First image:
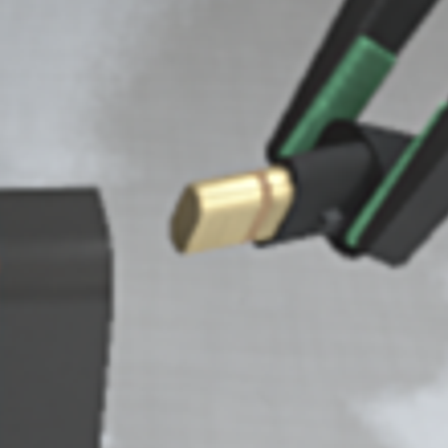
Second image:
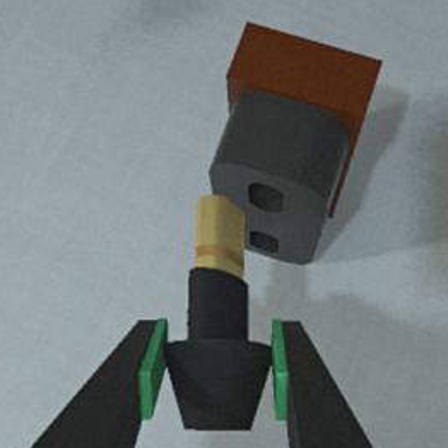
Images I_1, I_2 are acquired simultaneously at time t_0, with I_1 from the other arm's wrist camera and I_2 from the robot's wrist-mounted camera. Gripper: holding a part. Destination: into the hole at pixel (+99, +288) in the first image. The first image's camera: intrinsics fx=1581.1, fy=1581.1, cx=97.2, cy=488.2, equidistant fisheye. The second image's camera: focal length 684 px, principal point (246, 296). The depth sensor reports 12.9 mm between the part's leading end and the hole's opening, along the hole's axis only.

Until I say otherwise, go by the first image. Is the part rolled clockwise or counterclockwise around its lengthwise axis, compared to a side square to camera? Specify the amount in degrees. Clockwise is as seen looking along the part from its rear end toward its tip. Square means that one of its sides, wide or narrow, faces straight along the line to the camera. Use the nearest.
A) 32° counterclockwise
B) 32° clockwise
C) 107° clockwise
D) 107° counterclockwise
B

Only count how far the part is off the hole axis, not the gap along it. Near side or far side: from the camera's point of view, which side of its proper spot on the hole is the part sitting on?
Near side

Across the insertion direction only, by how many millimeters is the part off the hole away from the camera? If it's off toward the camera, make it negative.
-17.2 mm

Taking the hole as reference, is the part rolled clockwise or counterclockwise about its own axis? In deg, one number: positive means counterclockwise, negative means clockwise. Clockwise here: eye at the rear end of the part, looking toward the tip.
22

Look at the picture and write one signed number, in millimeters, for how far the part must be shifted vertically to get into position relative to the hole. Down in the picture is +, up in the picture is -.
+12.3 mm

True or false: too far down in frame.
False

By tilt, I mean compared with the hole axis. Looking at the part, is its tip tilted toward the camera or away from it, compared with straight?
toward

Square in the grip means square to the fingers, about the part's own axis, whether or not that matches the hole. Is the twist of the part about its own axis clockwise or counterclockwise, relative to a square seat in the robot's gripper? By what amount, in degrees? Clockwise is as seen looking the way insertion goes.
22° counterclockwise
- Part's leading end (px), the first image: (184, 219)
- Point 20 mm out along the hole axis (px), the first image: (203, 286)
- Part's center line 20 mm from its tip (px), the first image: (280, 201)
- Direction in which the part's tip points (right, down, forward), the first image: [-0.90, 0.24, -0.37]
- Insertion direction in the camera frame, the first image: [-0.99, 0.04, -0.14]
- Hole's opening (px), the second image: (265, 198)
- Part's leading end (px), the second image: (221, 206)
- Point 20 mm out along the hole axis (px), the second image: (242, 265)
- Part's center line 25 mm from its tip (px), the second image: (219, 308)
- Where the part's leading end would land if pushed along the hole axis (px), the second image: (238, 159)
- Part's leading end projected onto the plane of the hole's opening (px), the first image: (112, 220)

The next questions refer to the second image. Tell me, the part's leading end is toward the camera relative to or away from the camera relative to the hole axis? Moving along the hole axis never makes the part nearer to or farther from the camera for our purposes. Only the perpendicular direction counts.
Toward

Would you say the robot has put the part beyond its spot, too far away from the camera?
No
